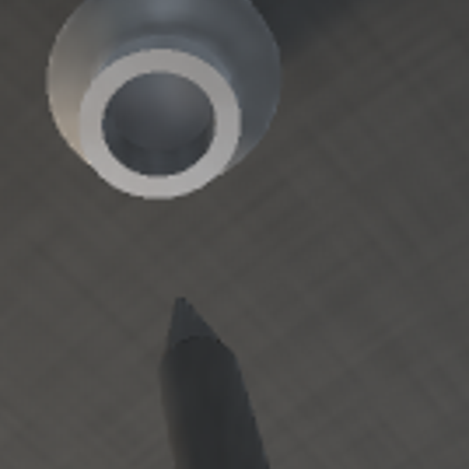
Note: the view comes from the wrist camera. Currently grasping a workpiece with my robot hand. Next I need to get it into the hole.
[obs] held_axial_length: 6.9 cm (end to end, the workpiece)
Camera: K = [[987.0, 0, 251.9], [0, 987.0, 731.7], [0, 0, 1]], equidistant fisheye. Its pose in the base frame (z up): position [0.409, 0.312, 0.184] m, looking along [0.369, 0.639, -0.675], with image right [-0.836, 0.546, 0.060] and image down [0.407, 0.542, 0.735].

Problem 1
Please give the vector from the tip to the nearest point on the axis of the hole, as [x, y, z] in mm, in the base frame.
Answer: [-7.7, -16.0, 0.0]
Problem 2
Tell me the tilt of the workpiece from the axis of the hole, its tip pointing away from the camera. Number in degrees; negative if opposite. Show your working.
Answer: Tip at [181, 302]
30 mm back along its center line: [217, 452]
If it were straight, that would be at [181, 425]
The difference has a component of 27.2 px away from the camera
At about 9.17 px/mm, that's 27.2 / 9.17 = 3.0 mm
Its rear end leans asin(3.0 / 30) = 6° that way, so its tip points toward the camera
=> -6
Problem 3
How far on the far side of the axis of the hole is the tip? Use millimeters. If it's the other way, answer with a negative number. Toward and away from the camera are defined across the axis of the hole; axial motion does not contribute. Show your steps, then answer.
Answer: Tip at [181, 302], hole at [159, 124]
Gap along the axis ≈ 20.0 mm
Pushed straight in, it lands at [181, 248]
Its miss has a component of 122.7 px away from the camera
Scale that way ≈ 7.04 px/mm
Offset = 122.7 / 7.04 = 17.4 mm
=> 17.4
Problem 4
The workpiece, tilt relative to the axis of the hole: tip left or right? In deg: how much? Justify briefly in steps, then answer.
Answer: Tip at [181, 302]
30 mm back along its center line: [217, 452]
If it were straight, that would be at [181, 425]
The difference has a component of 36.9 px right
At about 10.76 px/mm, that's 36.9 / 10.76 = 3.4 mm
Its rear end leans asin(3.4 / 30) = 7° that way, so its tip points left
=> Left, 7 degrees
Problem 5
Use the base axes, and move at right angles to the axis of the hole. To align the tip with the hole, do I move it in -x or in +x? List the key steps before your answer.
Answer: Move right ≈ -3.6 mm, along [-0.79, 0.61, 0.00]
Move away from the camera ≈ -17.4 mm, along [0.61, 0.79, 0.00]
x: -3.6 × -0.79 + -17.4 × 0.61 = -7.8 mm
=> -x
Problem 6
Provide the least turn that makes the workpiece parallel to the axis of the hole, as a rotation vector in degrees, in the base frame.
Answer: [9, 2, 0]
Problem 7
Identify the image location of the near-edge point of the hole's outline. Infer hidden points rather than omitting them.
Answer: [161, 71]
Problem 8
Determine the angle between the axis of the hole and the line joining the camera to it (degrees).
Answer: 12 degrees
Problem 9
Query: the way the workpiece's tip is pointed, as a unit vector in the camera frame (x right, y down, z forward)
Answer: [-0.17, -0.79, 0.58]
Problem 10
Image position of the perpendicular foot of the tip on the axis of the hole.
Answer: [154, 161]
